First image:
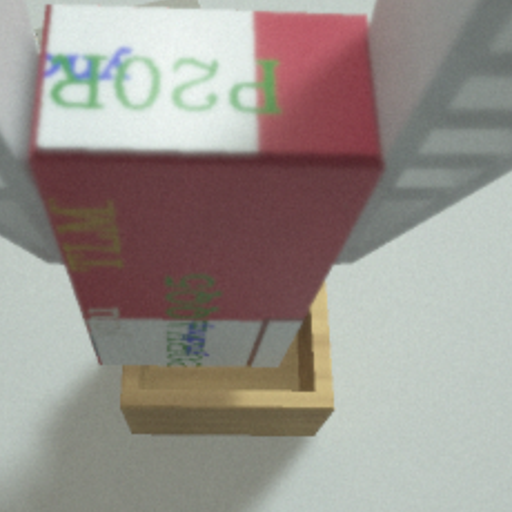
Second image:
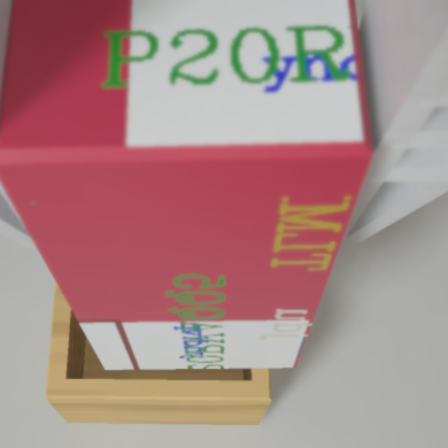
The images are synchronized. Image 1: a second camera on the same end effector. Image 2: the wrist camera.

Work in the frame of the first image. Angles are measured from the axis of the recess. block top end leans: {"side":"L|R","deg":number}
{"side":"R","deg":2}

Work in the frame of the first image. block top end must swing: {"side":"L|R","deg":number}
{"side":"L","deg":2}

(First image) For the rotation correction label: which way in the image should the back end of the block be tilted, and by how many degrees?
Left, 2°

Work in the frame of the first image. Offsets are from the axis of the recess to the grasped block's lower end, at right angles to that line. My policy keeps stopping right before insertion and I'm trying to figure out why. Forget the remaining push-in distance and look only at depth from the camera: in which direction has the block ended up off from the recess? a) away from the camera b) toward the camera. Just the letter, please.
a

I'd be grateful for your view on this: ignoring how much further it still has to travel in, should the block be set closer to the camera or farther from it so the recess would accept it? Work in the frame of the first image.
closer

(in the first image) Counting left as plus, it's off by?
6.5 mm

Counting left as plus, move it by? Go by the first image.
-6.5 mm
